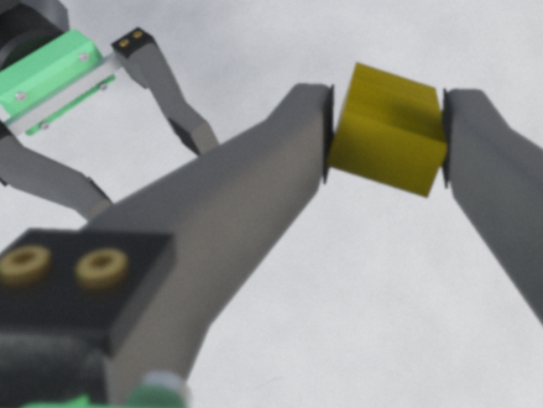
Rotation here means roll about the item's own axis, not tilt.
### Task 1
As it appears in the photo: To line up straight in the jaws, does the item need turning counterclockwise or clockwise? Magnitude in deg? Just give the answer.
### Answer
17 deg counterclockwise
